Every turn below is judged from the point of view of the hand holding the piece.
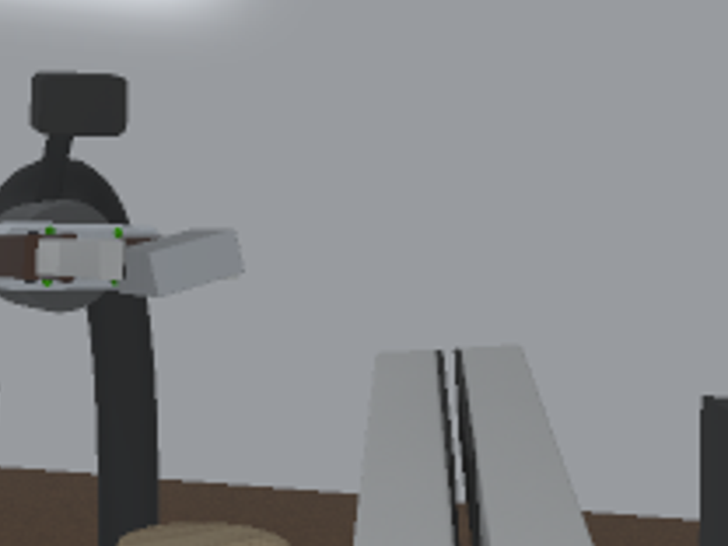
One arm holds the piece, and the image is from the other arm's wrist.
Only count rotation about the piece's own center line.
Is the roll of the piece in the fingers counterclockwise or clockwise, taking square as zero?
clockwise
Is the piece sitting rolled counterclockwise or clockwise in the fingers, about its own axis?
clockwise
